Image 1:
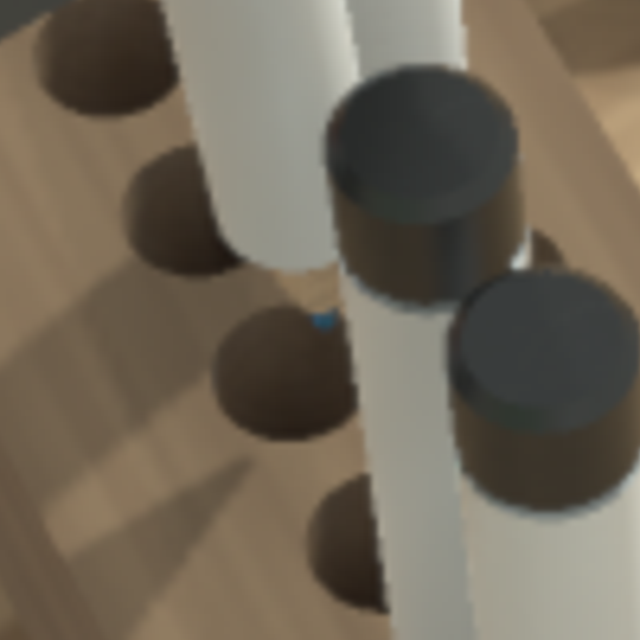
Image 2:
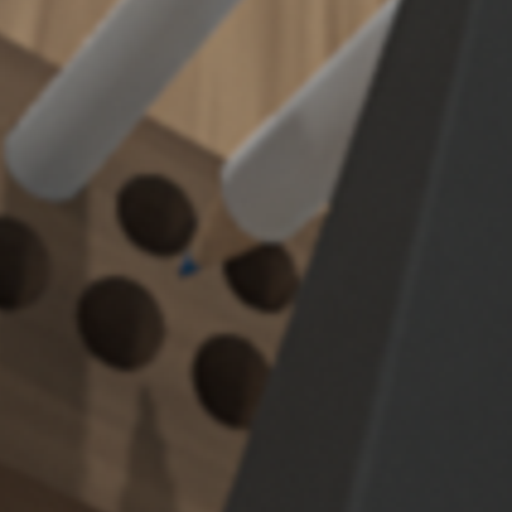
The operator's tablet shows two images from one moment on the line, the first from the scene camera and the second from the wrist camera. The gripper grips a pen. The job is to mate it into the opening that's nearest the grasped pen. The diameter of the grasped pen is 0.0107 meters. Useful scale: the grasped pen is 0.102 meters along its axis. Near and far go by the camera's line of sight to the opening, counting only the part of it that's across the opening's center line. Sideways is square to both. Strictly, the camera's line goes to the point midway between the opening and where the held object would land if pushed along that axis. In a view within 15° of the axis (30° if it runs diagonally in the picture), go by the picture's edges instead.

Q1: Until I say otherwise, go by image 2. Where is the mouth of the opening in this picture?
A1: (121, 322)
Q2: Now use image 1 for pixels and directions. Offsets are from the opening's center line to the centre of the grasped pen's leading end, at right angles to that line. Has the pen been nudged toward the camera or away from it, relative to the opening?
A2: Toward it
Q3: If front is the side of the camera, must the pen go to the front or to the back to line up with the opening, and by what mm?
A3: To the back, 1.5 mm.
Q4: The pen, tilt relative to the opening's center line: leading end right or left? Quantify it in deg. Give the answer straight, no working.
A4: right, 2°
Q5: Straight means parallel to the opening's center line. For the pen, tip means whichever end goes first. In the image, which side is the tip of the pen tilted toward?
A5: Right
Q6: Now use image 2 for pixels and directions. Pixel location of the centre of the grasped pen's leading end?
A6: (182, 273)
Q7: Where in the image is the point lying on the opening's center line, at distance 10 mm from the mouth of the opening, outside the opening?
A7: (169, 269)
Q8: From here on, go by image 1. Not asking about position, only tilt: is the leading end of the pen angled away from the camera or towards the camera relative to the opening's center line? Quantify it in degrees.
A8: away, 3°
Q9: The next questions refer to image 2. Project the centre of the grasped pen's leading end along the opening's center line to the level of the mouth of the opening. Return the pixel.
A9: (144, 314)
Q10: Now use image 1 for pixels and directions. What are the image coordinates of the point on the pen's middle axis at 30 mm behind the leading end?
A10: (272, 83)
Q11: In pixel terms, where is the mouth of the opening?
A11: (292, 372)
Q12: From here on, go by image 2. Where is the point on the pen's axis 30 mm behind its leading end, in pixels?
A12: (337, 122)
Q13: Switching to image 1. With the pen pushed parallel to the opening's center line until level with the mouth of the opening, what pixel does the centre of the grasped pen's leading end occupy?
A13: (335, 385)
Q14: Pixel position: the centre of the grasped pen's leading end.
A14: (326, 322)
